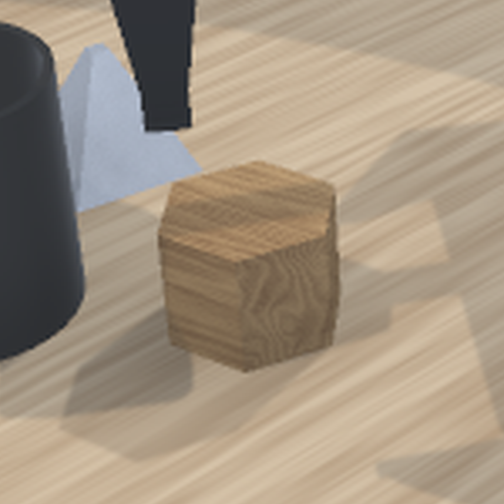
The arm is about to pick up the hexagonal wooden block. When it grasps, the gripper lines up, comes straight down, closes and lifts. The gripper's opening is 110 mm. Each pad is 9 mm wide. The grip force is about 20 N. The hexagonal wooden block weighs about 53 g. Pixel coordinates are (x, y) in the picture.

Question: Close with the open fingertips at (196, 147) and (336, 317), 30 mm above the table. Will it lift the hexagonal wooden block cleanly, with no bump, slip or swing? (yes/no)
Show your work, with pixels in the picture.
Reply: Way in: clear.
The fingers overlap it by 10 mm from their tips.
Width at the pads: 50 mm
Once gripped, the pads press on it head-on.
Weight: about 53 g
Center of mass: (252, 264), 6 mm horizontally from the middle of where it's gripped
The pads can hold that.
Answer: yes
